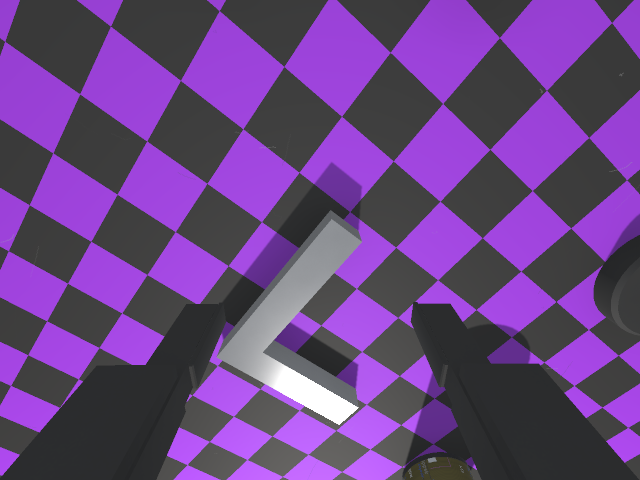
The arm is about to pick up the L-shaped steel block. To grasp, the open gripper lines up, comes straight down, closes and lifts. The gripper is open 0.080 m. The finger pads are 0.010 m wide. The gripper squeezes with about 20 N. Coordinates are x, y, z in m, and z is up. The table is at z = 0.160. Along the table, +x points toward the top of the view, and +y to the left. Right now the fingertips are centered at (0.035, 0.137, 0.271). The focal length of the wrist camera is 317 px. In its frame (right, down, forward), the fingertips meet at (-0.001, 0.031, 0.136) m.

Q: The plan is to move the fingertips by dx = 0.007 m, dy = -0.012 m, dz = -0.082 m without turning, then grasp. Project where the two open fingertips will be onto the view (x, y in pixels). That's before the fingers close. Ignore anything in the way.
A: (276, 228) and (397, 228)

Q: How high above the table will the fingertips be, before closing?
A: 0.029 m

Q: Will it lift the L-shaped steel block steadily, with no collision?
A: No.

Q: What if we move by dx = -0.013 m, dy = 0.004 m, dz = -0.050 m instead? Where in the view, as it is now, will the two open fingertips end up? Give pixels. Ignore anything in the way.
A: (243, 280) and (379, 280)
